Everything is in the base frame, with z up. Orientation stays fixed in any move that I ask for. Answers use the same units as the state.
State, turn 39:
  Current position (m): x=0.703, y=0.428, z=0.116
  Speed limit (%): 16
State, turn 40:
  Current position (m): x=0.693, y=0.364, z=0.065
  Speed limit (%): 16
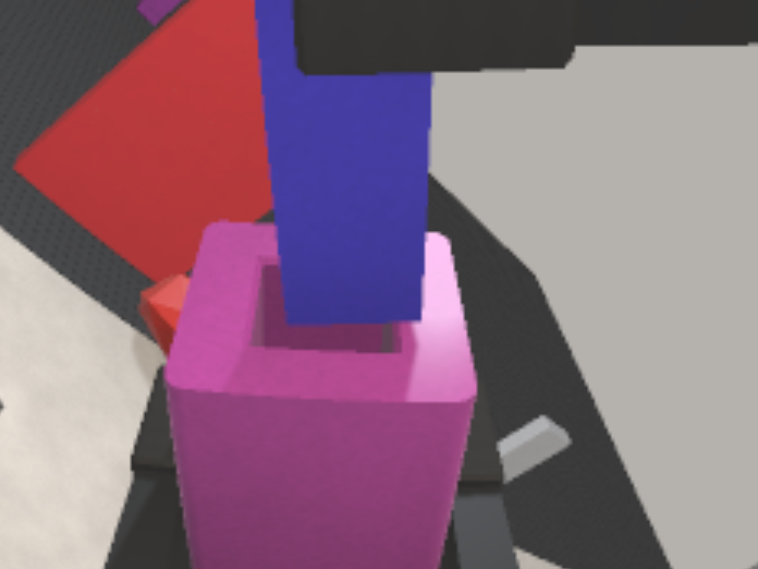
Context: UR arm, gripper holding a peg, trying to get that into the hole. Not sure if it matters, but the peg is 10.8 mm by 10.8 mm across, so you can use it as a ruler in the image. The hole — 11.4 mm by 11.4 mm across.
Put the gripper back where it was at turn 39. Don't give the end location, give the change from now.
x=0.010, y=0.064, z=0.051
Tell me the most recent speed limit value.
16%
